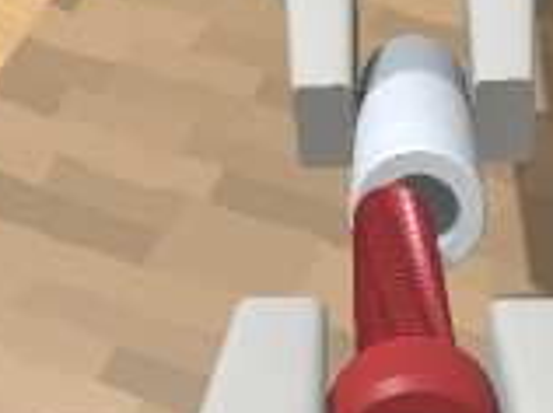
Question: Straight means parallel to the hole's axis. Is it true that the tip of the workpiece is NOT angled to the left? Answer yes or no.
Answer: no
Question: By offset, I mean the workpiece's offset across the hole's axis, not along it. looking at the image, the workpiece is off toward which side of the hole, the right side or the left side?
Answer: the left side
